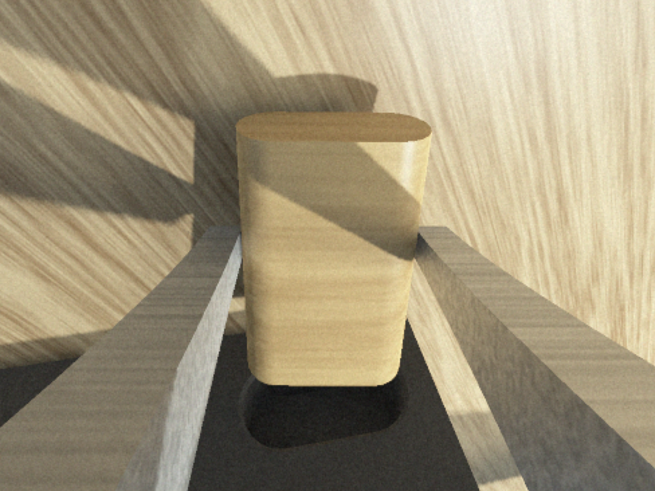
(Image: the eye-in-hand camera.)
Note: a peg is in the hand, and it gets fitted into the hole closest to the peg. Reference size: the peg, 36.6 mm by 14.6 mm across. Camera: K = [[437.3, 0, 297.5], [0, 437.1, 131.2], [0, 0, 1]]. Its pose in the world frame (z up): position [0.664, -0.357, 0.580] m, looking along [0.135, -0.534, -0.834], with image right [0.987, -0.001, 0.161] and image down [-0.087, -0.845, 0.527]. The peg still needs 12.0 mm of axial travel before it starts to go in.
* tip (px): (323, 357)
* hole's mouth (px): (324, 395)
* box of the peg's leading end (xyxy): [248, 332, 398, 385]
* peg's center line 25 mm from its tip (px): (326, 276)
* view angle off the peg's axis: 39.6 deg
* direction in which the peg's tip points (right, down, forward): [-0.01, 0.92, 0.39]
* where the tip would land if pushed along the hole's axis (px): (321, 384)
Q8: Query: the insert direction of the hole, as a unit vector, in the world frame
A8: [0.00, -1.00, 0.00]
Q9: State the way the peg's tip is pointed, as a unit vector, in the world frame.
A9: [-0.04, -0.99, 0.16]
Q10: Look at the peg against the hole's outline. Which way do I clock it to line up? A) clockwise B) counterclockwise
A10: B
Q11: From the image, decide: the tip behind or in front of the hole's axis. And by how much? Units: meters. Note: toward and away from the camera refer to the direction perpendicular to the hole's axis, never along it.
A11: 0.0028 m behind
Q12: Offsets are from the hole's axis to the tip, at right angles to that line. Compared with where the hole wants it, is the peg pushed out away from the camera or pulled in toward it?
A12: Pushed out
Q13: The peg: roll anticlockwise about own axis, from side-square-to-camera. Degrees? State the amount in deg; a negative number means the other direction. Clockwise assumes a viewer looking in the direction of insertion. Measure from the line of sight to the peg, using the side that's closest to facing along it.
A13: 5.2
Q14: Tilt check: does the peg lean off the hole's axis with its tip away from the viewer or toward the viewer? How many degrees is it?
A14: 9.1 deg toward
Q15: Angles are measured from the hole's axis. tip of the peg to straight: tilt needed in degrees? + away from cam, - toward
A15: +9.1°
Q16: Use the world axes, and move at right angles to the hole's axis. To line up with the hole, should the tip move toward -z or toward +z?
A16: +z
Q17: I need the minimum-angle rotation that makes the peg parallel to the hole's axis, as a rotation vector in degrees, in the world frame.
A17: [9, 0, 2]
